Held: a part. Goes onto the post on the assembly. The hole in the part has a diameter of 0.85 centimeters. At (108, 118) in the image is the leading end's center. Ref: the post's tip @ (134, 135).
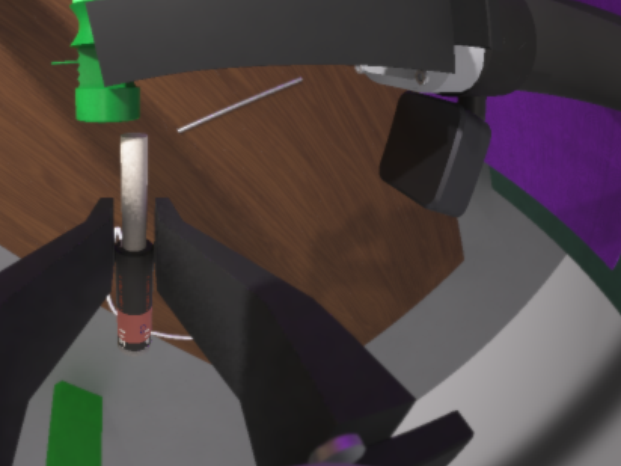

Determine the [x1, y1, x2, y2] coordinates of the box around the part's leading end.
[76, 114, 139, 122]
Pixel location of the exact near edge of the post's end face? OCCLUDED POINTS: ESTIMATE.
(134, 138)
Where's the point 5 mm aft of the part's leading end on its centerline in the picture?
(107, 100)
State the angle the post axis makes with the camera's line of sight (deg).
78 deg
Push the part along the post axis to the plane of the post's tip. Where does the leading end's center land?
(108, 136)
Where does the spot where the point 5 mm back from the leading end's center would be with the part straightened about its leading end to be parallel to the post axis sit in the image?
(107, 100)
